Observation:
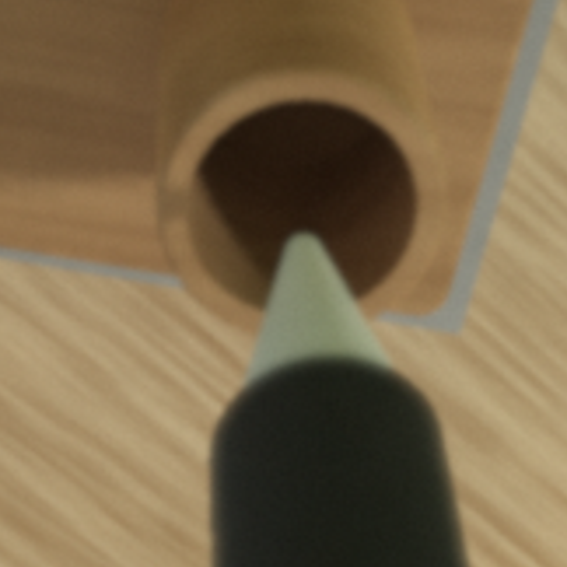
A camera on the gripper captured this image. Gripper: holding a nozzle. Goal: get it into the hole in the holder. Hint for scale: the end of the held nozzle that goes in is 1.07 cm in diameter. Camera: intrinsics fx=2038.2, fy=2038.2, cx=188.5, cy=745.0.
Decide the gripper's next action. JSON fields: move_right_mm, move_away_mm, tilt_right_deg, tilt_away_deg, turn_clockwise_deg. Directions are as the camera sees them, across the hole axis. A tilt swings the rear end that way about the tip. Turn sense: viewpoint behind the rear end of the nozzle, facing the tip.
{"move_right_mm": 0.1, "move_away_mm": 0.9, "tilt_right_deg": 0, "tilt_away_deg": 0, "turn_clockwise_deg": 0}
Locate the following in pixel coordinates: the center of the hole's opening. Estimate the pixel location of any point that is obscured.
(301, 211)
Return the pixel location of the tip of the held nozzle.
(303, 250)
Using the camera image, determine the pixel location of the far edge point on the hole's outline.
(311, 315)
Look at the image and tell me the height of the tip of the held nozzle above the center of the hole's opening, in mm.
7.6
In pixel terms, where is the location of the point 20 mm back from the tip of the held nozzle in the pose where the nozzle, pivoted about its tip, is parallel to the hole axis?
(318, 413)
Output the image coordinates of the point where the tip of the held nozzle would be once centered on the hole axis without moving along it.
(306, 263)
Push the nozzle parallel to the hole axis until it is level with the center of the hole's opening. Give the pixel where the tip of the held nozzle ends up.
(298, 198)
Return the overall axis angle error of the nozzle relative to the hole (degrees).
0.5
